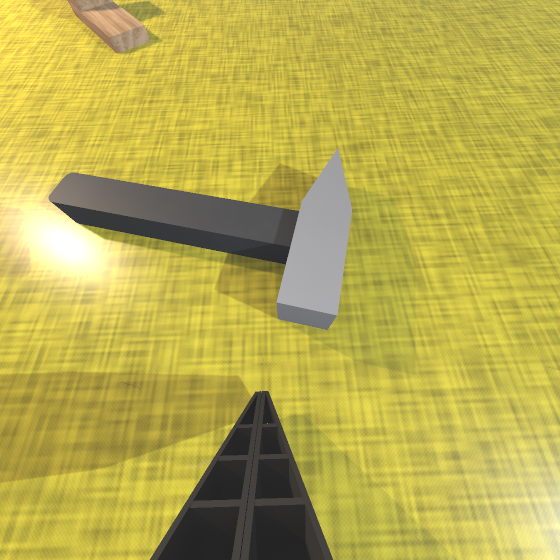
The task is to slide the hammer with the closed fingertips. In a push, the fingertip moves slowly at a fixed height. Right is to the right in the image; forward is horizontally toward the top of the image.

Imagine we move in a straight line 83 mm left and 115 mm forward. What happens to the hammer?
It slides, and turns clockwise by about 10° (seen from above).

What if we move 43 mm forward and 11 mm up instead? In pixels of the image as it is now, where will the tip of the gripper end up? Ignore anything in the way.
[262, 306]

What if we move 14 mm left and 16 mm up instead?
[224, 407]
